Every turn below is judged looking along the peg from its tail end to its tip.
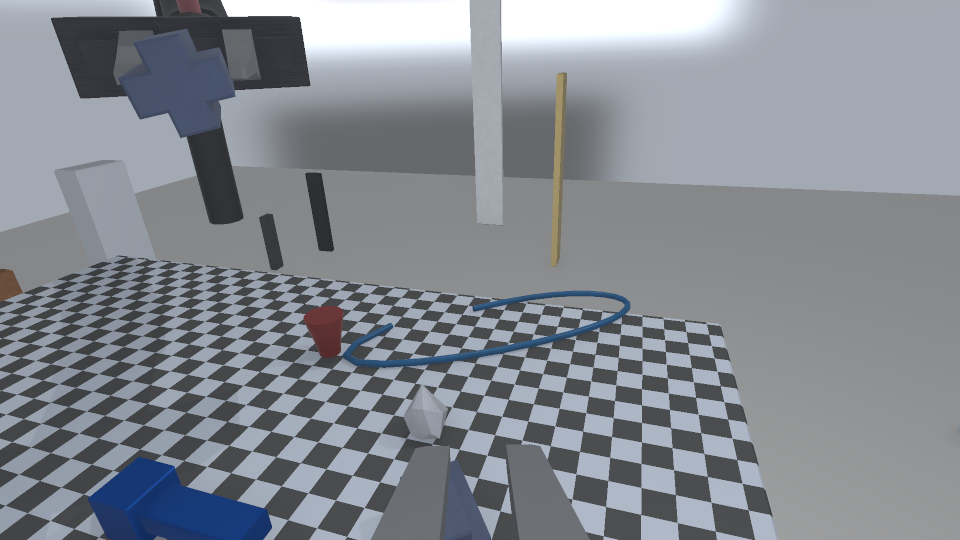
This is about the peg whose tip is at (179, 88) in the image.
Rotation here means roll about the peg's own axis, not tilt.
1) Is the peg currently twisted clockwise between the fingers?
yes
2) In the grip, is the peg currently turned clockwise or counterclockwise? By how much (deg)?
clockwise, 10 deg
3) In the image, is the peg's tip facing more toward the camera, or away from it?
toward
